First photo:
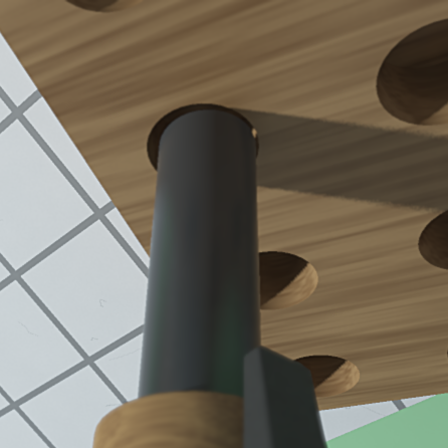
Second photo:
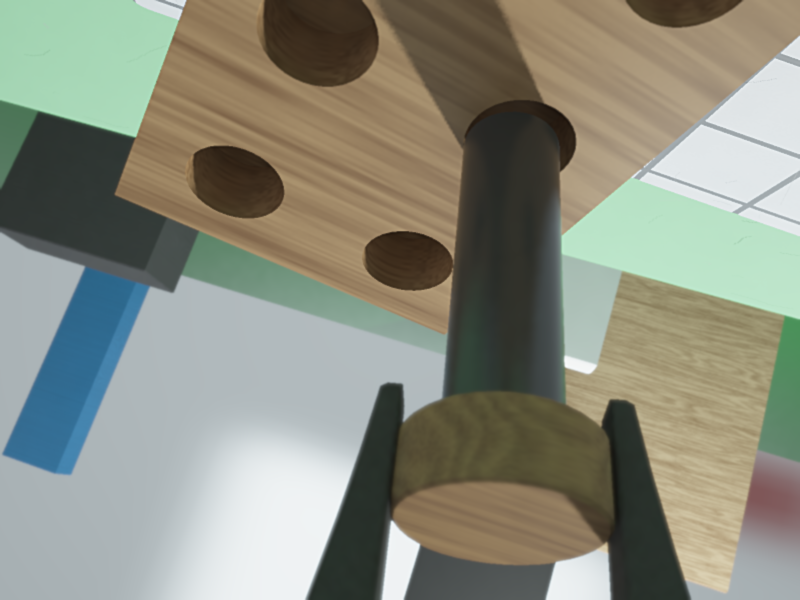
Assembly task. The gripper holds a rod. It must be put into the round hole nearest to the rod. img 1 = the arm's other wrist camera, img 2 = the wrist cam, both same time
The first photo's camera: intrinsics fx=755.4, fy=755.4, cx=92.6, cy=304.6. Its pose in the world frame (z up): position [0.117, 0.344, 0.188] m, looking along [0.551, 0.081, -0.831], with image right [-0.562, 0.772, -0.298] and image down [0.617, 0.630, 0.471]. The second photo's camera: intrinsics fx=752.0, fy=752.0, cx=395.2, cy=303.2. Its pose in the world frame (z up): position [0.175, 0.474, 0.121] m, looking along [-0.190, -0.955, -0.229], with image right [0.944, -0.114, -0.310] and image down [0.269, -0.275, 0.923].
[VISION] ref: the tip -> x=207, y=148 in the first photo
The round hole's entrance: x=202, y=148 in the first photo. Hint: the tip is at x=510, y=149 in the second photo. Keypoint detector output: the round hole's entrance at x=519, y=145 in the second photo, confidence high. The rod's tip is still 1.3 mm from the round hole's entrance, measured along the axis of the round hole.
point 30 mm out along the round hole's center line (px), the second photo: x=516, y=276
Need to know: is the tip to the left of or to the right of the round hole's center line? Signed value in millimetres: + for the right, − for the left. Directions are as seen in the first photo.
1
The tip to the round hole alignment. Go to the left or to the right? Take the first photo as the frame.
left
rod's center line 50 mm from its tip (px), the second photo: x=503, y=396
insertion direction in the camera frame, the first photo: [0.11, -0.79, 0.60]
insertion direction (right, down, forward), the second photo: [0.11, -0.79, 0.60]
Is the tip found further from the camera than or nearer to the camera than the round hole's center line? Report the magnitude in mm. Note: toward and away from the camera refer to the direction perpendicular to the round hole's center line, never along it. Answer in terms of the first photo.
nearer, 1 mm
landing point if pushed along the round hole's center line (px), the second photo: x=511, y=145
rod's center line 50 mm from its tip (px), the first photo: x=199, y=396
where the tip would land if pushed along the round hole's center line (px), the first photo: x=207, y=143
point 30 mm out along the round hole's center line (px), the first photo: x=197, y=280
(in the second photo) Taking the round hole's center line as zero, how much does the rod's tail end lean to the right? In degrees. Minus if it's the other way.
0
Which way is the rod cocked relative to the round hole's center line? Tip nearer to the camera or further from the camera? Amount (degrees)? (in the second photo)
0°
